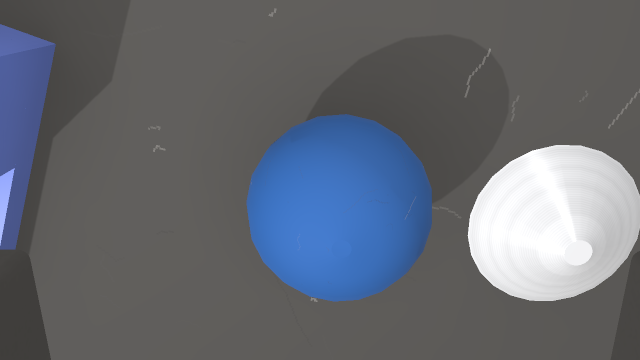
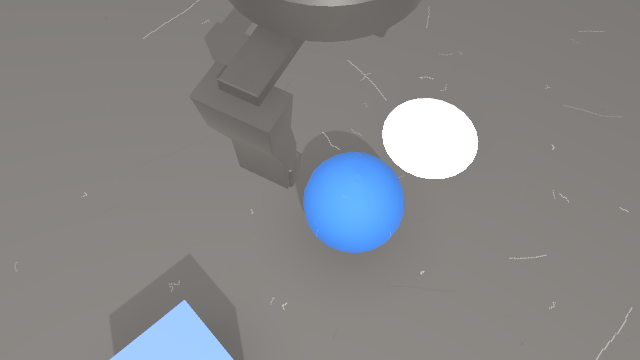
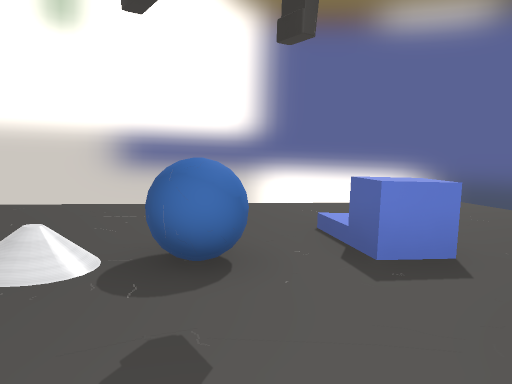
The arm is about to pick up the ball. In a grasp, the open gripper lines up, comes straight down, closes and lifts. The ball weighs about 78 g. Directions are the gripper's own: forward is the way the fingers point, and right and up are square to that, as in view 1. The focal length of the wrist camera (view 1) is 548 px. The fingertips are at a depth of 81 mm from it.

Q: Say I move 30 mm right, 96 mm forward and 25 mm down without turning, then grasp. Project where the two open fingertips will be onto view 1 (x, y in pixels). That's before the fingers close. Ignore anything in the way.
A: (292, 218) and (550, 218)

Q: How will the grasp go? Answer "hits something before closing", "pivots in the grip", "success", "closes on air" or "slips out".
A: hits something before closing

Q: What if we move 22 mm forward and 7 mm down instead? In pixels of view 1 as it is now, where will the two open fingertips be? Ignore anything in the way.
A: (108, 293) and (550, 294)

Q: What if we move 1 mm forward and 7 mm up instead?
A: (43, 283) and (617, 284)
